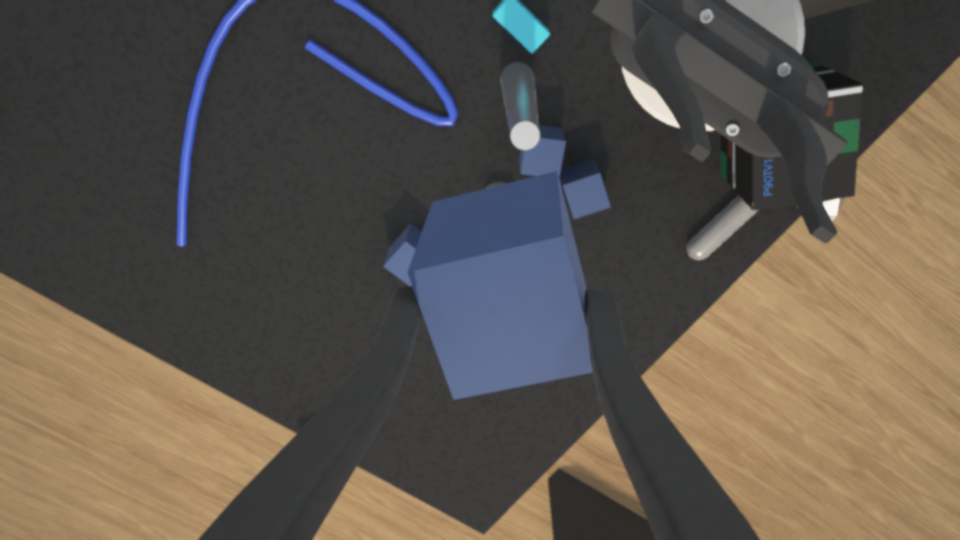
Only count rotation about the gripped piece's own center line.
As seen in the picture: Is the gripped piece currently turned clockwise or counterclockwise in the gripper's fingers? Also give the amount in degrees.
counterclockwise, 15°
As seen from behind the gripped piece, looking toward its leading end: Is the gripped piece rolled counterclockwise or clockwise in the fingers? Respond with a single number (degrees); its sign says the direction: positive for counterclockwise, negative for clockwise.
15
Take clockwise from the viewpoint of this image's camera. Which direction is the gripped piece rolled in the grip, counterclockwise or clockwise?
counterclockwise
